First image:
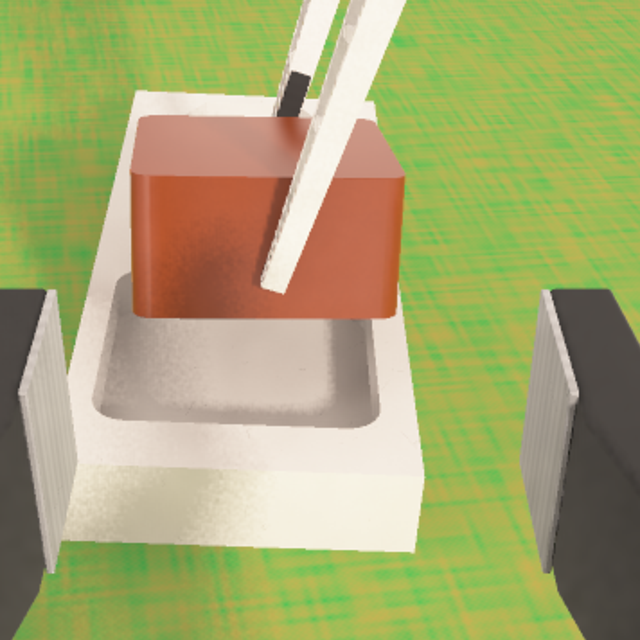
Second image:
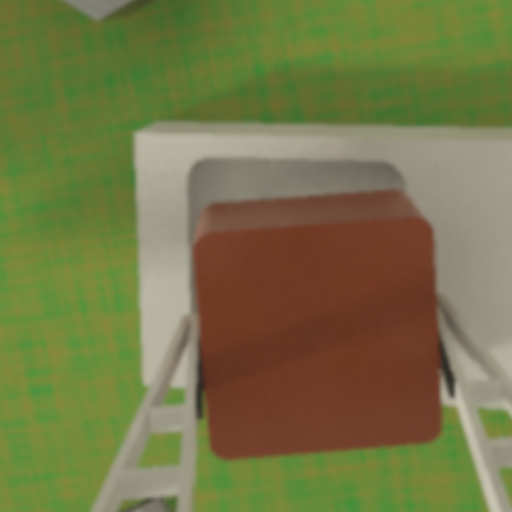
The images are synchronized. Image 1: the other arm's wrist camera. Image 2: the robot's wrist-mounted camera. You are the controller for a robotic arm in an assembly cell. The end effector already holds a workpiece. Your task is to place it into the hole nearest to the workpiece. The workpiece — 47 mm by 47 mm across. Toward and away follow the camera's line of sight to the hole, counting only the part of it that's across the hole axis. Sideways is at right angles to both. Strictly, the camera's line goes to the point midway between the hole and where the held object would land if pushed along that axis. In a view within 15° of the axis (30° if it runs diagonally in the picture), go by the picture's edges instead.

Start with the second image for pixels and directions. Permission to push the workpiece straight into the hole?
Not yet. Swing the workpiece's tail end 10° to the left and 6° further from the camera, pivoting on its leading end. Roll it 3° clockwise, as seen from its tail end. Shift the workpiece 6.6 mm to the left. Then push it straight in.
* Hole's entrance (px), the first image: (240, 342)
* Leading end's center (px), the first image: (260, 275)
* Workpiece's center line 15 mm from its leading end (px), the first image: (261, 199)
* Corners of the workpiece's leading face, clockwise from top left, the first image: (140, 237), (366, 239), (399, 319), (131, 318)
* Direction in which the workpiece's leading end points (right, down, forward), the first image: [-0.03, 0.92, 0.38]
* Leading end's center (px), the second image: (311, 298)
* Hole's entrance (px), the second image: (295, 266)
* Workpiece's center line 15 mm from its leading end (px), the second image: (316, 321)
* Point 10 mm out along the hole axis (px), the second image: (288, 279)
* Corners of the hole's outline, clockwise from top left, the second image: (186, 156), (406, 161), (404, 376), (191, 363)
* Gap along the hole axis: 11.9 mm
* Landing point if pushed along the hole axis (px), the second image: (319, 280)
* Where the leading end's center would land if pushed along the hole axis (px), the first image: (257, 327)
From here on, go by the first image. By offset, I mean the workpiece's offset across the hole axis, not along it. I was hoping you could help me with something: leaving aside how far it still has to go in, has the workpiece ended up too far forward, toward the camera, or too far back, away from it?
back
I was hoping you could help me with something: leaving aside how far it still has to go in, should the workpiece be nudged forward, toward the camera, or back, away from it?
forward
